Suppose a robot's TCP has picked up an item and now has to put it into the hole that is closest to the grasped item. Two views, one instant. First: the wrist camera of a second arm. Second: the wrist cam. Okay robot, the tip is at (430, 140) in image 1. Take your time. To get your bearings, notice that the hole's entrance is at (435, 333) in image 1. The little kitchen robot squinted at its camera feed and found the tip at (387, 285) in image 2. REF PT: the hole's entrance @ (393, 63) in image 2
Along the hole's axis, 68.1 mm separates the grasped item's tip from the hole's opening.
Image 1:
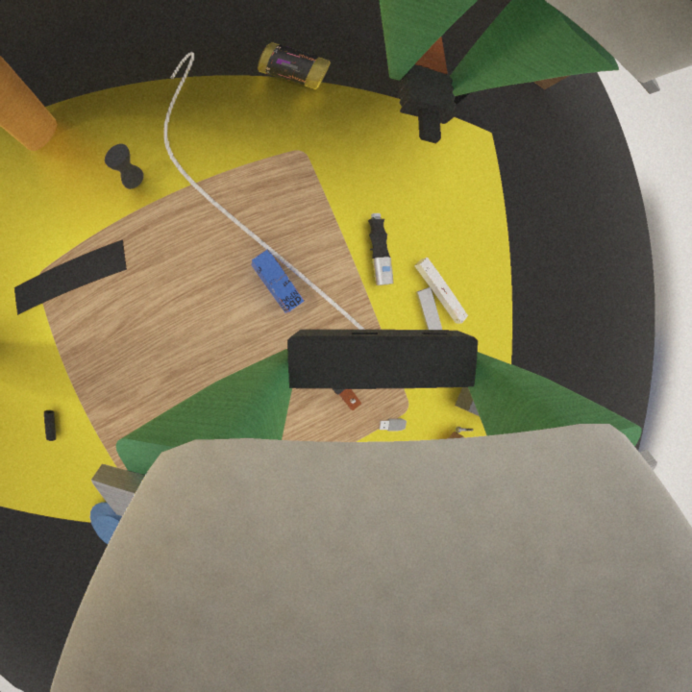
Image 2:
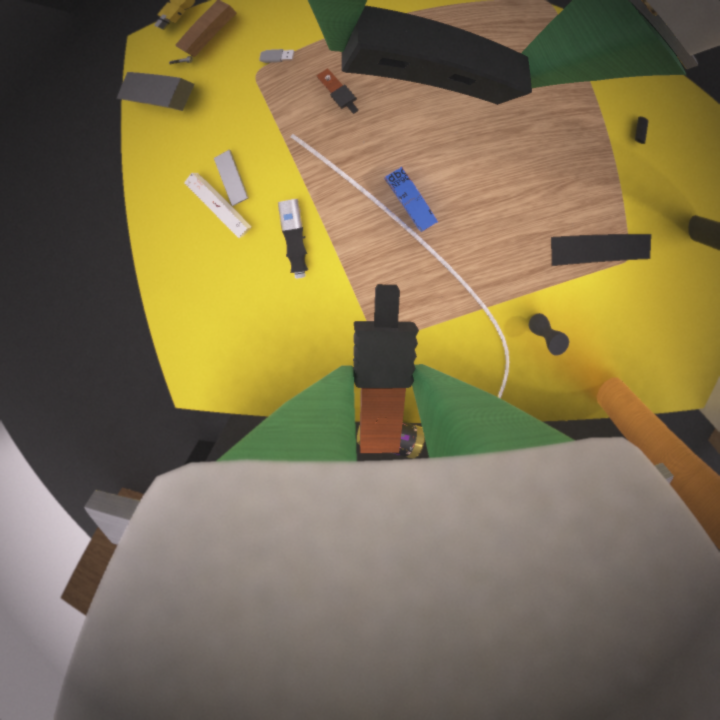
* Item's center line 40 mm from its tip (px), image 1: (423, 62)
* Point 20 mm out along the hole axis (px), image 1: (436, 271)
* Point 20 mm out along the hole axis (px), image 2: (395, 122)
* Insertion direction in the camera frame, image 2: [-0.01, -0.91, -0.42]
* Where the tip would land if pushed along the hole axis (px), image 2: (386, 67)
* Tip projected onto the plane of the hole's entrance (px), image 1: (434, 332)

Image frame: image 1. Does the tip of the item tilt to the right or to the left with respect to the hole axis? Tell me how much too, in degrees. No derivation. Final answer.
Left, 1°

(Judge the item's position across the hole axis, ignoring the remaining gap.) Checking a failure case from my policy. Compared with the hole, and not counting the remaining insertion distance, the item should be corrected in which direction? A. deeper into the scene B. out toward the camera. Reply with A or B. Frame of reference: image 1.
B

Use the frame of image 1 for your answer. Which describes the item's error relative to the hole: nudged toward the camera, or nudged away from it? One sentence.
It's nudged away from the camera.

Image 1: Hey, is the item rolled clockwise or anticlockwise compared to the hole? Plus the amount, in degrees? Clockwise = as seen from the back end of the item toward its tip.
Anticlockwise, 14°

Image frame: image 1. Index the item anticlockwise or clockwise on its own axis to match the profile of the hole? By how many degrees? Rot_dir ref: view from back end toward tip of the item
Clockwise, 14°

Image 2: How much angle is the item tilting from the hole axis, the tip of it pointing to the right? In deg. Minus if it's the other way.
1
